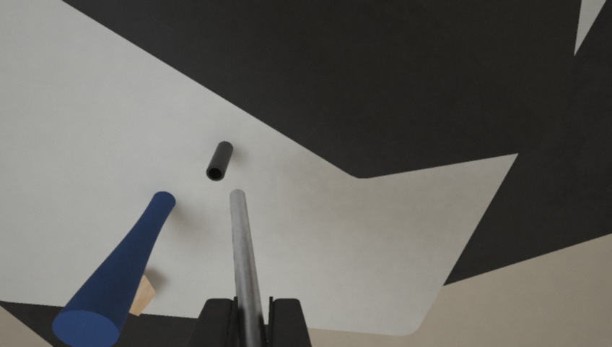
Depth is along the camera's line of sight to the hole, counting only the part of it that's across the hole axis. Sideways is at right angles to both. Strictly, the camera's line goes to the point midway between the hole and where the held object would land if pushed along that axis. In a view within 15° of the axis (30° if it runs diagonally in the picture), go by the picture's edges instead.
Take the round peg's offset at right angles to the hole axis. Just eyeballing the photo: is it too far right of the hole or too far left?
It's too far right.
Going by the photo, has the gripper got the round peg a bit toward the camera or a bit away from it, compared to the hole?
A bit toward the camera, 20.6 mm.
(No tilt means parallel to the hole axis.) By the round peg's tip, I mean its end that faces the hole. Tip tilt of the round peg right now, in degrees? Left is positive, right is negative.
+9°
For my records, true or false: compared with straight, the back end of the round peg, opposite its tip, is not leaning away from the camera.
True
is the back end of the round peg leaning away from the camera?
no
